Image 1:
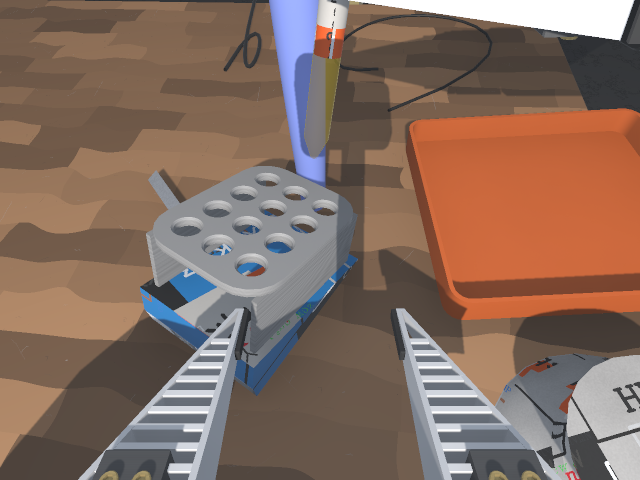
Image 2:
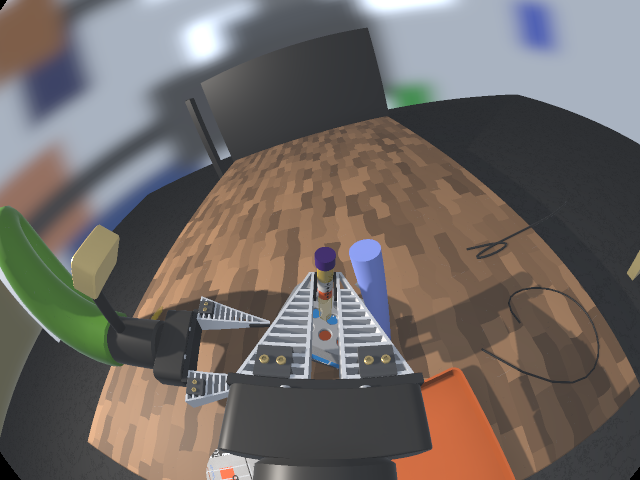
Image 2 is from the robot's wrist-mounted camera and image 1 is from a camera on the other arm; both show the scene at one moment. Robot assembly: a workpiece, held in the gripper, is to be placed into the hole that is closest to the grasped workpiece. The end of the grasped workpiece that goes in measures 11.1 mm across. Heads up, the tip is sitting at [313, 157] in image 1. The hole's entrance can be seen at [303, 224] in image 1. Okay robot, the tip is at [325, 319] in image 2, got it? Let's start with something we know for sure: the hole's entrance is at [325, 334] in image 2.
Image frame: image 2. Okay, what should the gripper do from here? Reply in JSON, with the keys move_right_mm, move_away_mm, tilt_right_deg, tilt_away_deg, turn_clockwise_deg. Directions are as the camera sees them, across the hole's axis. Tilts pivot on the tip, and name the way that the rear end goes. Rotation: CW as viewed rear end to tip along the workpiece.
{"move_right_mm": 0.0, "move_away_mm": 0.5, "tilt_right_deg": 0, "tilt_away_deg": 0, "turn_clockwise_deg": 0}
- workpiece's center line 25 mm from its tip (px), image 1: [320, 104]
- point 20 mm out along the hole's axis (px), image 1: [308, 191]
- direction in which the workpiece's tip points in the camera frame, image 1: [-0.13, 0.77, 0.63]
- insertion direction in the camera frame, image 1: [-0.13, 0.77, 0.63]
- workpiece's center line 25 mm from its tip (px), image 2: [325, 306]
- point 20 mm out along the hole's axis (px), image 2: [325, 327]
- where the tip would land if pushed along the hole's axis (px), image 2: [325, 334]
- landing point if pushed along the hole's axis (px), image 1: [304, 224]
